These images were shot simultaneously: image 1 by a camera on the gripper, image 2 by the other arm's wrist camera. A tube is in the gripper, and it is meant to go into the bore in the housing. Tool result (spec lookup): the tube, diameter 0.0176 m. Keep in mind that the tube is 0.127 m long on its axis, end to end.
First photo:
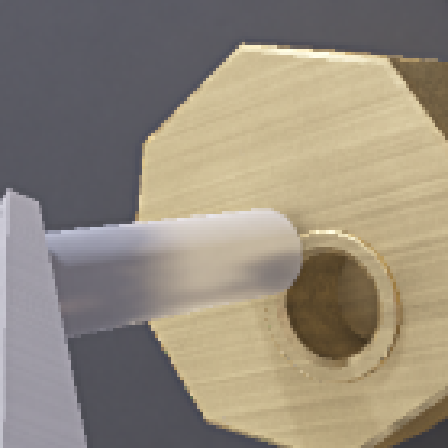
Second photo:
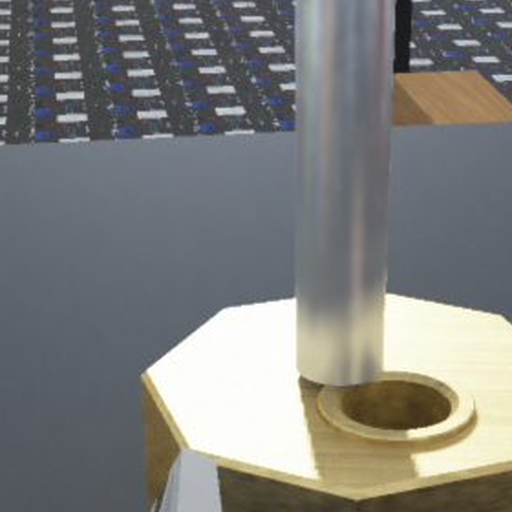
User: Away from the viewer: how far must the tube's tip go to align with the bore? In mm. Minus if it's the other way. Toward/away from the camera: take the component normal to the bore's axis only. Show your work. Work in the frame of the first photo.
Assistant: The first photo: tip at (265, 252), bore at (327, 307)
The second photo: tip at (339, 365), bore at (396, 399)
Let g be the gap along the axis, d the offset away from the first photo's camera, and s the offset downward in the first photo
s ≈ -13.1 mm
In the first photo it looks 9.5 mm out along the axis: 0.52 g + 0.85 d + 0.04 s = 9.5
In the second photo it looks 6.4 mm out along the axis: 0.88 g - 0.47 s = 6.4
Solving: g = 0.3 mm, d = 11.6 mm
Answer: -11.6
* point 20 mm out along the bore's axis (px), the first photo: (272, 320)
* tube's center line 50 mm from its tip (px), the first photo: (108, 277)
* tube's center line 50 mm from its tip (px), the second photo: (343, 121)
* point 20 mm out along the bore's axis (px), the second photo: (400, 303)
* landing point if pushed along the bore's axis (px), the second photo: (339, 365)
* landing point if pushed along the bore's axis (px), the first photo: (265, 252)
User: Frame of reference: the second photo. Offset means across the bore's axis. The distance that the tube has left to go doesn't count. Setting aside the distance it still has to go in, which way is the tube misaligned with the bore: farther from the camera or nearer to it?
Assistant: Farther
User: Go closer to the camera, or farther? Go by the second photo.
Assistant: Closer.
